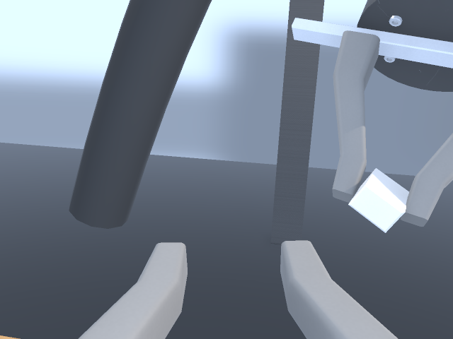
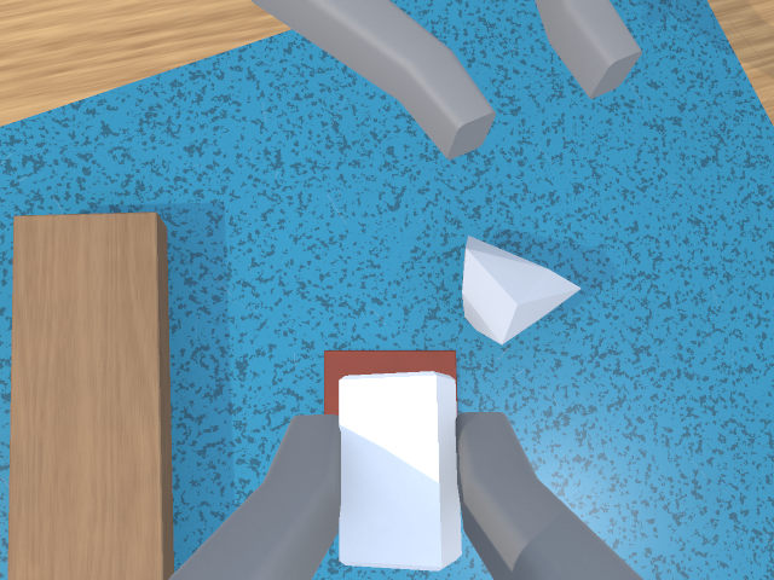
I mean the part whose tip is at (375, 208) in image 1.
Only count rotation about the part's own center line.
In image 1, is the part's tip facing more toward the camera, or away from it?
toward
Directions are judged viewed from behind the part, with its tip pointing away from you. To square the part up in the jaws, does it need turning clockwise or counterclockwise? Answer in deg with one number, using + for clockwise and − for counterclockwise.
21
